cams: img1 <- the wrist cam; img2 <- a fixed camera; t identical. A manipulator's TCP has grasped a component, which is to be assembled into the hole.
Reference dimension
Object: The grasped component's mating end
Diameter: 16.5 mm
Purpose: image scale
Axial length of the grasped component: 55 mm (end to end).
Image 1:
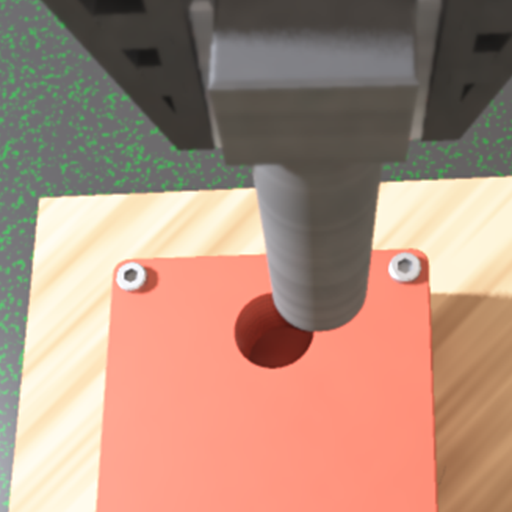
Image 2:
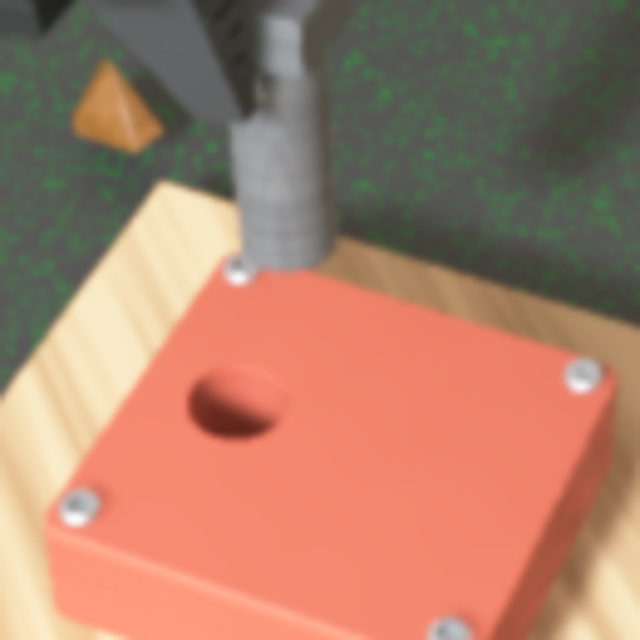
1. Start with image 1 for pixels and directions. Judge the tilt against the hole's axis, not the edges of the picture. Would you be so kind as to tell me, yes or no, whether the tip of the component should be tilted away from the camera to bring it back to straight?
Yes

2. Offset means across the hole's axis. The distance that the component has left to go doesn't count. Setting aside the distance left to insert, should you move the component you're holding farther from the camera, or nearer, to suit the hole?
Farther

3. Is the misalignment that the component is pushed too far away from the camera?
No

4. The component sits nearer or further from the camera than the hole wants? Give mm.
Nearer, 8 mm.

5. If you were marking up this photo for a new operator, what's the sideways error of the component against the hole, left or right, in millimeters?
Right, 10 mm

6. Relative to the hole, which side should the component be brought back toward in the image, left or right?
Left

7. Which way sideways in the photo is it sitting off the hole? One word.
right

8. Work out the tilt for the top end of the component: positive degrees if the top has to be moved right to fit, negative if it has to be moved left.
-3°

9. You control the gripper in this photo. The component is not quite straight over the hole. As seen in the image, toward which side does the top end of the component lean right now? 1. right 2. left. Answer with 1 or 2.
1

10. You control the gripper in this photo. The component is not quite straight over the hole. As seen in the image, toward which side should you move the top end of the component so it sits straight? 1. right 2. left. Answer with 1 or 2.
2
